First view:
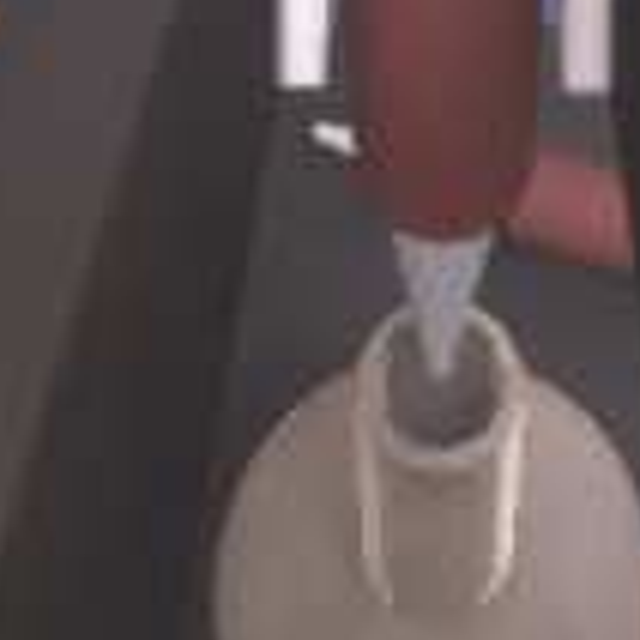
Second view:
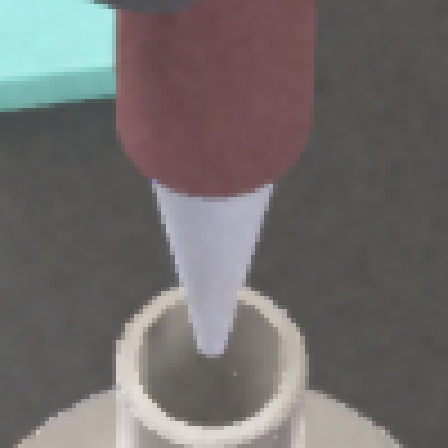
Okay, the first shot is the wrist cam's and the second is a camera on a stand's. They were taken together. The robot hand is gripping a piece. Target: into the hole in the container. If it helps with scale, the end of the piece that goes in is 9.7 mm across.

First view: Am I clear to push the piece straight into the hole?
Yes. It's lined up and straight, so guide it straight in.
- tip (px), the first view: (439, 364)
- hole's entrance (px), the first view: (439, 378)
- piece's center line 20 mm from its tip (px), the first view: (441, 231)
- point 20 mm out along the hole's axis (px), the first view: (441, 248)
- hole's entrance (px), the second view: (211, 361)
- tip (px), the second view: (211, 344)
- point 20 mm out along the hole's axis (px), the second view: (213, 214)
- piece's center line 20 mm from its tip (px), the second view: (213, 195)
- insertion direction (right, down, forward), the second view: [-0.06, 0.57, 0.82]
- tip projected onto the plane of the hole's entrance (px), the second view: (211, 361)
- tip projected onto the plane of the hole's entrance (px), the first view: (439, 378)
